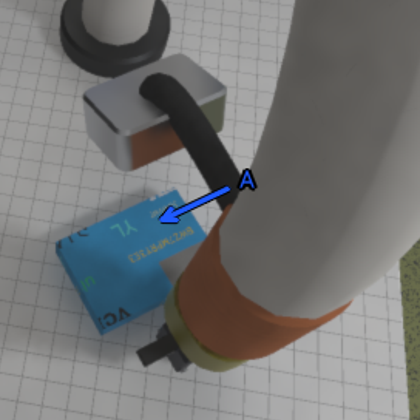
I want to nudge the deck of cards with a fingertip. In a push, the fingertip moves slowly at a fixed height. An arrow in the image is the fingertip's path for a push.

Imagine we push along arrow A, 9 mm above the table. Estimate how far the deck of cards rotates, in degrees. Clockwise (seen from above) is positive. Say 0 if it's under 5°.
-6

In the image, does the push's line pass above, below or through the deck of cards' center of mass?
Above it

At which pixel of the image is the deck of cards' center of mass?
[138, 259]

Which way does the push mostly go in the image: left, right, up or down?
left

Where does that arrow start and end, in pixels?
From [227, 188] to [162, 219]
